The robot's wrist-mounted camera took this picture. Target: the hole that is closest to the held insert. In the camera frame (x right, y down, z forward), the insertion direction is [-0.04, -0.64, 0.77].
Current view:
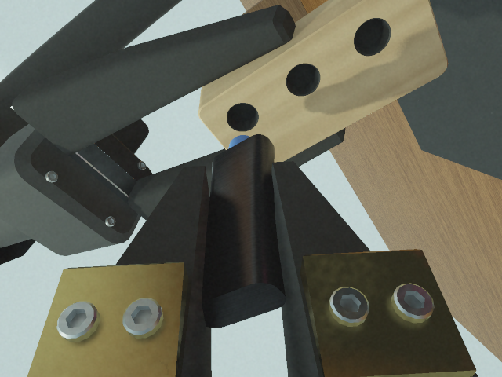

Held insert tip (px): (243, 145)
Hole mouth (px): (242, 117)
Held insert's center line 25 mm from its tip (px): (240, 203)
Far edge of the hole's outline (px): (243, 130)
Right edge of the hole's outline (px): (257, 116)
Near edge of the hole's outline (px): (241, 103)
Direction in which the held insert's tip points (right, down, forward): [0.02, -0.64, 0.77]
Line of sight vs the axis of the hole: 29 degrees
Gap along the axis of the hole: 12.9 mm
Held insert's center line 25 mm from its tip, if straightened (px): (247, 203)
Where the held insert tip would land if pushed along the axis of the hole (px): (241, 122)

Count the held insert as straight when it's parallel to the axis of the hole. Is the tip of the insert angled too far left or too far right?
Too far right

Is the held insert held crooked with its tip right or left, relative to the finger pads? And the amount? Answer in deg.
4 degrees right

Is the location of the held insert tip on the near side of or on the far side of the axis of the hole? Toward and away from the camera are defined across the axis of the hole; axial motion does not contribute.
Far side

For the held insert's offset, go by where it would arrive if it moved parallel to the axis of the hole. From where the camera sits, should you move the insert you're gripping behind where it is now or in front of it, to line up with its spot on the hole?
In front

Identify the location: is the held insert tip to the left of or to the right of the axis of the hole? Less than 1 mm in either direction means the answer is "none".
none
